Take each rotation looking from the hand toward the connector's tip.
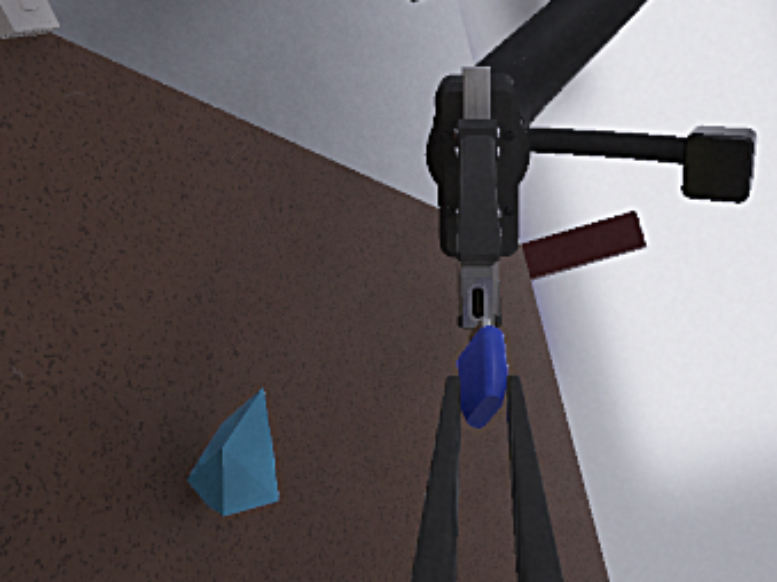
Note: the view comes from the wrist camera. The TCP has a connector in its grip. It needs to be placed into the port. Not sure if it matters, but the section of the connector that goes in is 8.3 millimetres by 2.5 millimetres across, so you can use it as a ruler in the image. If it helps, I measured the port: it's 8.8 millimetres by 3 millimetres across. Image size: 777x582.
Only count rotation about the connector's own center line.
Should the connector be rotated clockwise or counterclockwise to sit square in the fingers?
Counterclockwise
